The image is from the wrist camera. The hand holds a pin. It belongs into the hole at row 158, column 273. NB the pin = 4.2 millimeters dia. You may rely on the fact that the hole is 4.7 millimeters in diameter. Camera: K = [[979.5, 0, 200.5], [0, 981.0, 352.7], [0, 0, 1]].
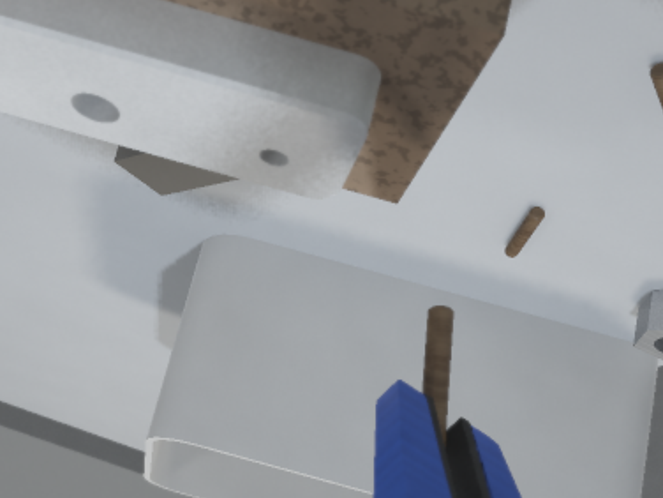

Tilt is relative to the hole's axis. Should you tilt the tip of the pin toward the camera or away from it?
away
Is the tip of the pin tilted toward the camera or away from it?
toward
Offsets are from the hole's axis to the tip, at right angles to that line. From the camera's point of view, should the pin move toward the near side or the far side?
Toward the near side.
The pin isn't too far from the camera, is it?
Yes, it is.
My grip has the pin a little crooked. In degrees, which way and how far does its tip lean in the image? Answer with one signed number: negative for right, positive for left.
8°
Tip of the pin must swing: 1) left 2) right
2
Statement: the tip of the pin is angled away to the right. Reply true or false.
false
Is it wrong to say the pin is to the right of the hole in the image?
No
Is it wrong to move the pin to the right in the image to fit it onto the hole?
Yes
